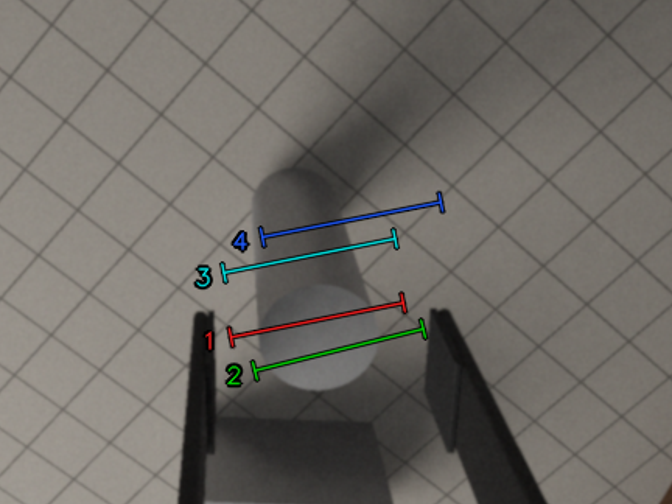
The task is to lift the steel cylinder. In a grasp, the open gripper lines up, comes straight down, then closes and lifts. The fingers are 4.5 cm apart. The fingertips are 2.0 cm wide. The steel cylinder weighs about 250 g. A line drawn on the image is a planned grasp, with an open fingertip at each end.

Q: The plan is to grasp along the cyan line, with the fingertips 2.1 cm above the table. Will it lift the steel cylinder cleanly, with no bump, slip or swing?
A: Yes.
